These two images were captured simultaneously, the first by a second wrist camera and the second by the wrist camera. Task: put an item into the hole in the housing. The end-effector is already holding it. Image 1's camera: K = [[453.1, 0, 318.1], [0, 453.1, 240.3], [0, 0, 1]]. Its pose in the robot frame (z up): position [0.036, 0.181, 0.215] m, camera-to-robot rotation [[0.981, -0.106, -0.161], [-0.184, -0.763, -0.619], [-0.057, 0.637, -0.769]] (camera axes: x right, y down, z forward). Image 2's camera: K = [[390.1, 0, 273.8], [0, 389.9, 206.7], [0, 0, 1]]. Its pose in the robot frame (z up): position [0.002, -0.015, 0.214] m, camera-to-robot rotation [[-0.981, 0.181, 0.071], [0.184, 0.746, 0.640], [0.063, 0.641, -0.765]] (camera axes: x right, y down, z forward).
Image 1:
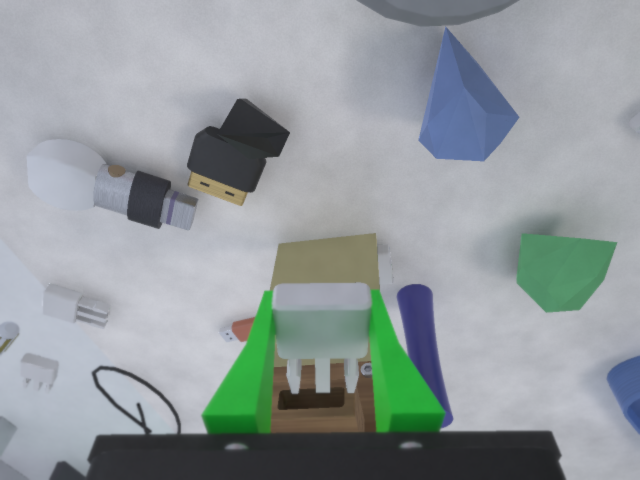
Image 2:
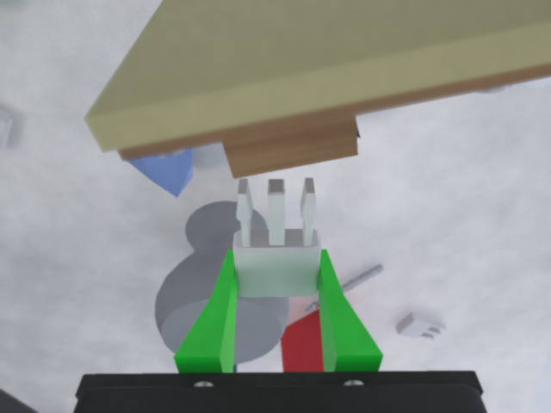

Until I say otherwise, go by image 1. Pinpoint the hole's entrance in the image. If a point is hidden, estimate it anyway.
(311, 398)
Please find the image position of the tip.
(322, 383)
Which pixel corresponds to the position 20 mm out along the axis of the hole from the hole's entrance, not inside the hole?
(299, 364)
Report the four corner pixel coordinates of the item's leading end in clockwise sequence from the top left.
(292, 374), (353, 374), (354, 393), (291, 393)
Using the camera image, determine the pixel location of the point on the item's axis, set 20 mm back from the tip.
(322, 346)
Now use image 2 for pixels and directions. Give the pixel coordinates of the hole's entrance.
(292, 151)
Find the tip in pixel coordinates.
(276, 185)
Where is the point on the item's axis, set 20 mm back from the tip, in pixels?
(276, 237)
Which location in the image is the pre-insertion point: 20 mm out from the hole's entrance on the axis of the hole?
(302, 209)
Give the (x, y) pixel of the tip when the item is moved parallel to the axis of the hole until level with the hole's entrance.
(269, 157)
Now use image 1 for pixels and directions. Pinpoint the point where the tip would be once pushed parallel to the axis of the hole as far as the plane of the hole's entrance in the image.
(327, 399)
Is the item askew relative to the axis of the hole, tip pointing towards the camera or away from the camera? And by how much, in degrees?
4 deg away
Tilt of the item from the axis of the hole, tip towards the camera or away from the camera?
away
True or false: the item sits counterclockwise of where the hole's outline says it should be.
True.
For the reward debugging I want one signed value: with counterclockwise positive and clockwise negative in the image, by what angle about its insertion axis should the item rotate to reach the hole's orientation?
-3°
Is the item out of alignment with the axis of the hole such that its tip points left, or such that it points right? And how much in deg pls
9 deg left
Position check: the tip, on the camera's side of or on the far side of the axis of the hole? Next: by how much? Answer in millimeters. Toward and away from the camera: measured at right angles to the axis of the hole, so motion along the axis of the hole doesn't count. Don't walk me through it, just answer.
2.6 mm to the camera's side
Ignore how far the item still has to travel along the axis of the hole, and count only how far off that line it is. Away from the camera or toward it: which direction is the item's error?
Toward the camera.
